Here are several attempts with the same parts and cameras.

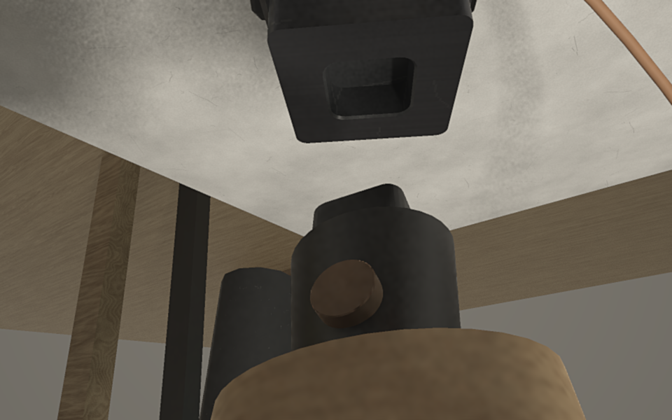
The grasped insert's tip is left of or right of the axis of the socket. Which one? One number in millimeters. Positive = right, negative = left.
-1.1
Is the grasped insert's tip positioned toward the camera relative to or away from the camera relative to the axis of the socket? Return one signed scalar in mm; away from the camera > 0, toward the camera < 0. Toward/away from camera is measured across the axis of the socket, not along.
1.5
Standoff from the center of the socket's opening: 19.5 mm

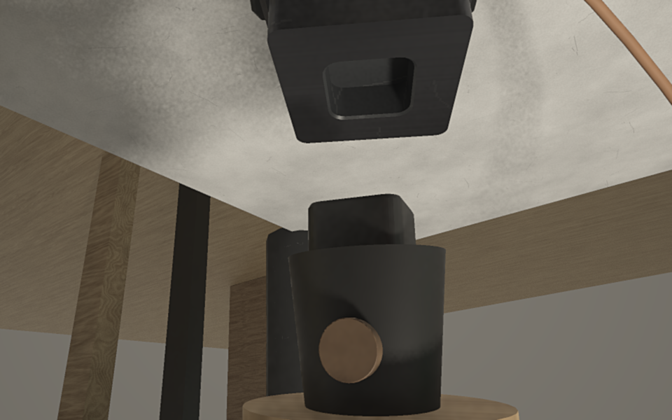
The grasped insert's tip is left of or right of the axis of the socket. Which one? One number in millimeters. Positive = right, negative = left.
-1.8
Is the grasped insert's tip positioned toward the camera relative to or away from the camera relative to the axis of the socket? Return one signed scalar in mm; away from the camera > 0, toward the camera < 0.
0.0
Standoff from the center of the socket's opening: 17.8 mm

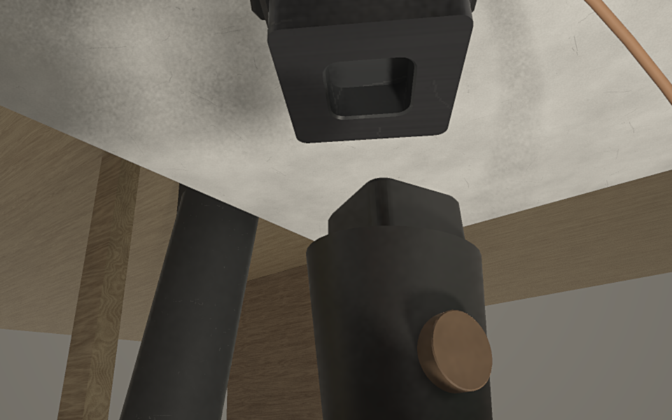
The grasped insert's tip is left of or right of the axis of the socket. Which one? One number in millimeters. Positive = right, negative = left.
1.6
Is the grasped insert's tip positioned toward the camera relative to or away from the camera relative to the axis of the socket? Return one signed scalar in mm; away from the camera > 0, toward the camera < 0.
-5.3
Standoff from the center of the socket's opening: 20.6 mm

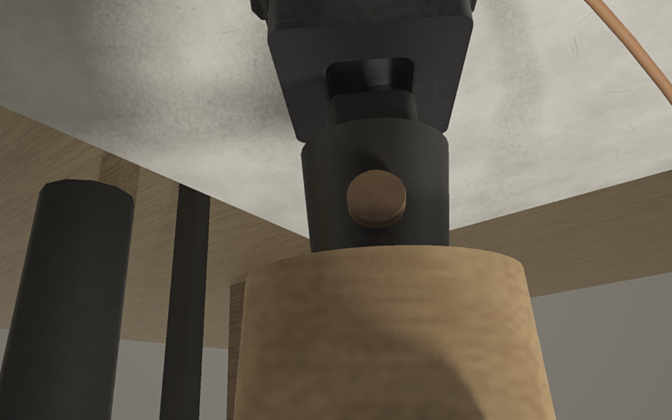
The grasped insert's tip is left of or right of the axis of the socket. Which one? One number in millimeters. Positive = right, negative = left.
0.0
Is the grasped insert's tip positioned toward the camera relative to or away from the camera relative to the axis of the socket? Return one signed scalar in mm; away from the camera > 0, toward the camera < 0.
0.2
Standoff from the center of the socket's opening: 4.6 mm

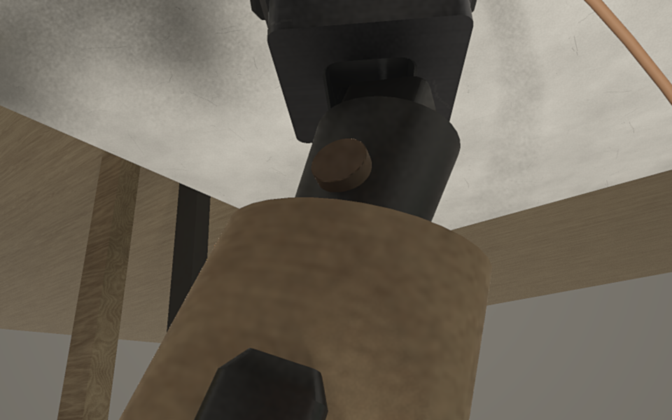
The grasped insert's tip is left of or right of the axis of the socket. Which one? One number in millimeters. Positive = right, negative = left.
3.3
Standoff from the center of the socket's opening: 3.8 mm
